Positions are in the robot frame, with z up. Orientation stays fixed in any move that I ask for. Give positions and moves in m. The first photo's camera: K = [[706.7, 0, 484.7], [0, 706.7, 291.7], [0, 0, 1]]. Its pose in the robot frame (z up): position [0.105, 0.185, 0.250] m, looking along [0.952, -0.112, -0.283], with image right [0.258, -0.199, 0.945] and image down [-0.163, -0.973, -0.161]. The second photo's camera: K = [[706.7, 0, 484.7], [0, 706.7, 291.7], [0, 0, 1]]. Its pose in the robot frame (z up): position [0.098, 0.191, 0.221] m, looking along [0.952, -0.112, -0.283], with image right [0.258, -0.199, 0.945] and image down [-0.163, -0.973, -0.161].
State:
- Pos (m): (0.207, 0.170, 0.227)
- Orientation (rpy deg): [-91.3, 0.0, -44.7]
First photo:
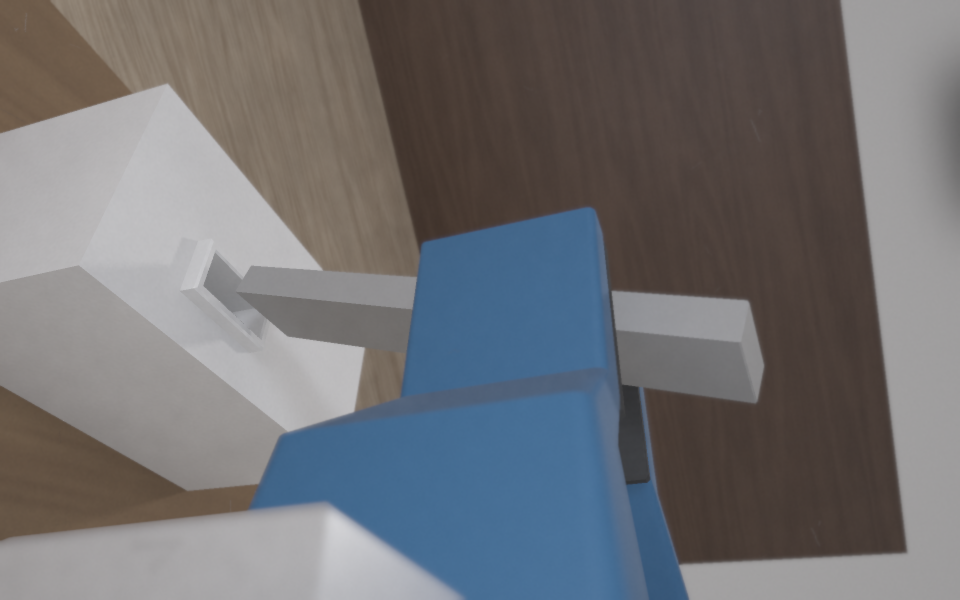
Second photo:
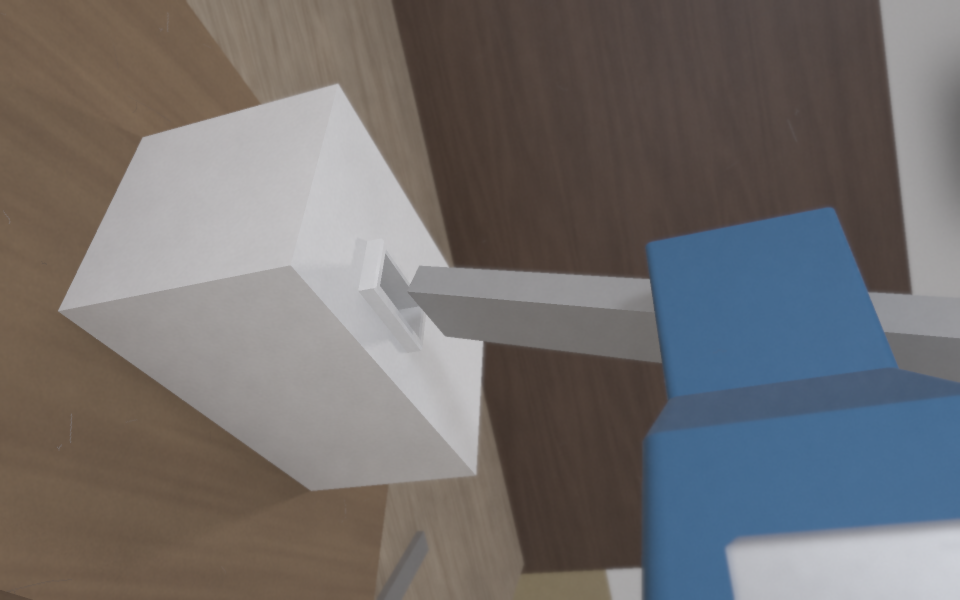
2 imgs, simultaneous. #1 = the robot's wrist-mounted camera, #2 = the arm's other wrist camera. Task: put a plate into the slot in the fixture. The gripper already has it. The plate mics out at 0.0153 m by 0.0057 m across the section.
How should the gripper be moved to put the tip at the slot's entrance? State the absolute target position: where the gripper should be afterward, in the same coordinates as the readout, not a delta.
(0.205, 0.172, 0.223)

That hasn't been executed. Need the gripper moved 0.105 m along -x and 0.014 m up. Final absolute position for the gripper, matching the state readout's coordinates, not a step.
(0.102, 0.170, 0.241)
